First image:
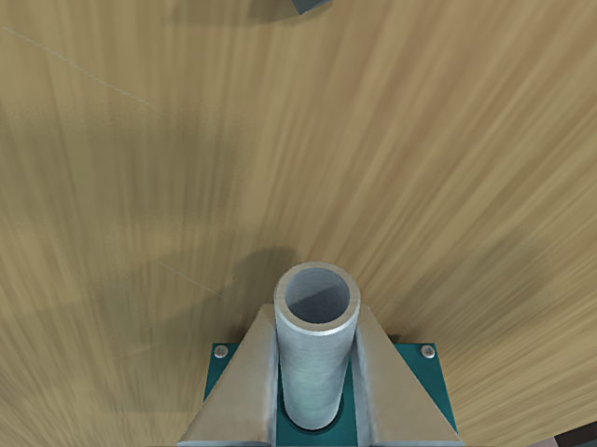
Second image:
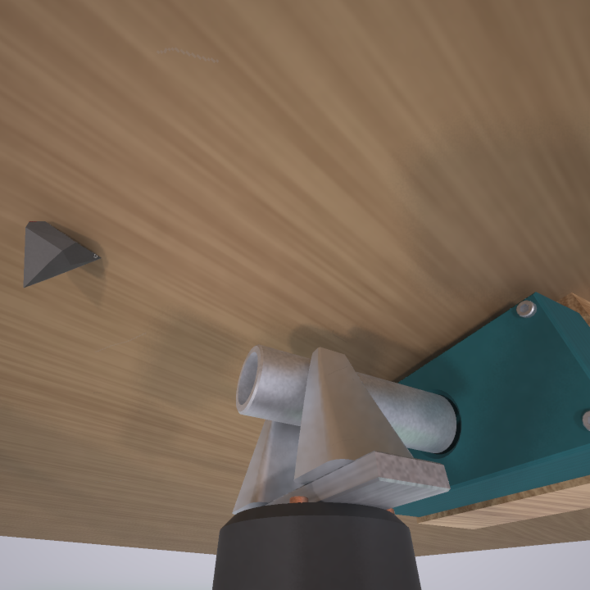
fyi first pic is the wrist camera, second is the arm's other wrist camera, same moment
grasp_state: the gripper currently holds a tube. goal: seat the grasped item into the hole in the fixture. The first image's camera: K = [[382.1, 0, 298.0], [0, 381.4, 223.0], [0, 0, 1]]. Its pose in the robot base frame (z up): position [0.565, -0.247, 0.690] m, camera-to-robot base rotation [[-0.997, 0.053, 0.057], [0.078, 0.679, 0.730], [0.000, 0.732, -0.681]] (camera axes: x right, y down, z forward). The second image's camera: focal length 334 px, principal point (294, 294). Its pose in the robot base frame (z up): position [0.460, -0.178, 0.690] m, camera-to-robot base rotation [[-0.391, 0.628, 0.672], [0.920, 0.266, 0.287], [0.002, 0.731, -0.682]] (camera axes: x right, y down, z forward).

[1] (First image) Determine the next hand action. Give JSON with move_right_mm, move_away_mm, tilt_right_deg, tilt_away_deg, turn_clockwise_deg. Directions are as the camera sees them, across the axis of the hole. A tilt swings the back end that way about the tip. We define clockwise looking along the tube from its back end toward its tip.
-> {"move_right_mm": 0.1, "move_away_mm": 0.0, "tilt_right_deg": 0, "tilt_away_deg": 0, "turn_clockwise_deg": 0}
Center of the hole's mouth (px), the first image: (311, 399)
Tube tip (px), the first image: (311, 399)
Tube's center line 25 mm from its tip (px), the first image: (312, 379)
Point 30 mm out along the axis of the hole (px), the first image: (313, 374)
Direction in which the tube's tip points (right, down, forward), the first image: [0.01, 0.68, 0.73]
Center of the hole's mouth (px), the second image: (433, 422)
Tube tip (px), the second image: (433, 422)
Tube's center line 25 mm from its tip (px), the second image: (389, 411)
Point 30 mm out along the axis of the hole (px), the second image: (380, 409)
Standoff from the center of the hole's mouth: 0.2 mm
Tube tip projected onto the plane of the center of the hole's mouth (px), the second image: (433, 422)
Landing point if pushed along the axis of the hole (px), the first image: (311, 399)
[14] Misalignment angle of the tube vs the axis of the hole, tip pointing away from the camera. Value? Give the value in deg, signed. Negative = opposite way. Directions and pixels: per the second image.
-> 0
